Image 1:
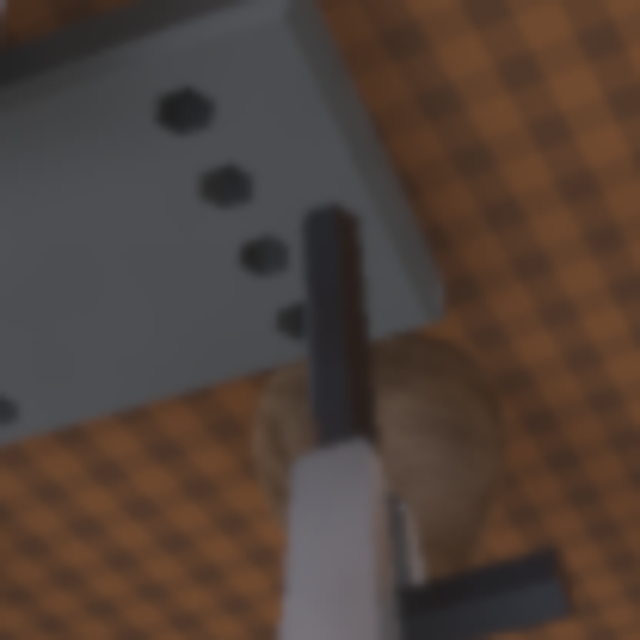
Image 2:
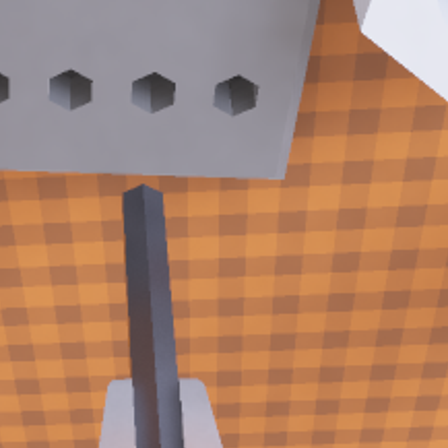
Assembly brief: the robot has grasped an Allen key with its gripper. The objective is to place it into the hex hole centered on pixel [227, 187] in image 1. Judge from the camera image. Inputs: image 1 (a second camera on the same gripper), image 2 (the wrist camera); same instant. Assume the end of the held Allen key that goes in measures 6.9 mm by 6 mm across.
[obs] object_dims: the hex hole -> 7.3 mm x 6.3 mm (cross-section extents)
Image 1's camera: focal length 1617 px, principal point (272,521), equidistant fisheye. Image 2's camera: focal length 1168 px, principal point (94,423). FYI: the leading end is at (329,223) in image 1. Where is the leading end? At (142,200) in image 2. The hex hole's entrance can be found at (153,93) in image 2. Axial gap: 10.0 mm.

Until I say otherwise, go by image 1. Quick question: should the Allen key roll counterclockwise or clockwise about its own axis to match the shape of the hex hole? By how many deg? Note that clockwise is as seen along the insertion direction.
Clockwise, 2°
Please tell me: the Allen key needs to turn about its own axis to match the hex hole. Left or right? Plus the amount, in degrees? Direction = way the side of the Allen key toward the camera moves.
Right, 2°
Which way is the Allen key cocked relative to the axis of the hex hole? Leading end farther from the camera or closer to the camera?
Farther
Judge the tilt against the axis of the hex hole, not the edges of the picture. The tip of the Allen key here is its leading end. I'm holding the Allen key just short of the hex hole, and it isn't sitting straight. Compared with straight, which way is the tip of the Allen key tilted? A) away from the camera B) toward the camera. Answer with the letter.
A
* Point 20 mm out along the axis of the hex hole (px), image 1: (227,311)
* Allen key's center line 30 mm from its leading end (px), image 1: (343,428)
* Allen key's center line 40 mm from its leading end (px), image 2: (155,408)
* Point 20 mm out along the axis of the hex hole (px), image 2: (156,181)
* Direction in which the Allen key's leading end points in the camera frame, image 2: [-0.02, -0.78, 0.62]
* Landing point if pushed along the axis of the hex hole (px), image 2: (141,157)
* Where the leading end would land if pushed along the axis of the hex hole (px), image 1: (325,164)
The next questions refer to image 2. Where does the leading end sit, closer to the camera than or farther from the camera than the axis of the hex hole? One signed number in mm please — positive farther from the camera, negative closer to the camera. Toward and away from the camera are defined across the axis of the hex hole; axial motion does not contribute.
12
